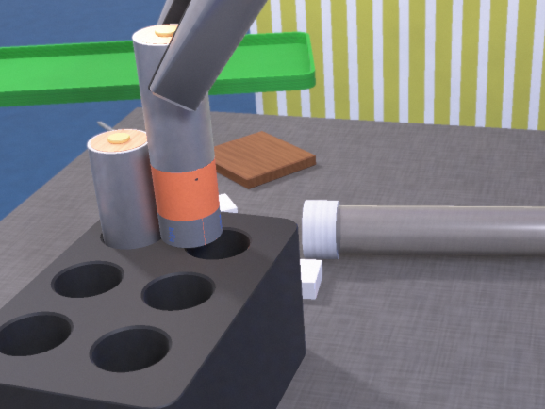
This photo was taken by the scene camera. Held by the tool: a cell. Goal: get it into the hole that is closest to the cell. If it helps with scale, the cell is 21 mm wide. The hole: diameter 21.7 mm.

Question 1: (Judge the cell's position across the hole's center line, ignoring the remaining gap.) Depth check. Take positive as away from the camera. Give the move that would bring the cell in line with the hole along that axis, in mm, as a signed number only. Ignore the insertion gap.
-5.4

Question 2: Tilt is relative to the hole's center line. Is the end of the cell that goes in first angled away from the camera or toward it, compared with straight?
away

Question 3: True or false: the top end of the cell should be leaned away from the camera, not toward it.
True

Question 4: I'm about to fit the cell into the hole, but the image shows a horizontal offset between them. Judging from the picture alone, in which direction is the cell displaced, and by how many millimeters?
Left, 8.4 mm.

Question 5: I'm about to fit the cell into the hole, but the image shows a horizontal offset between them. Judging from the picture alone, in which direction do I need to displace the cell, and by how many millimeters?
Right, 8.4 mm.
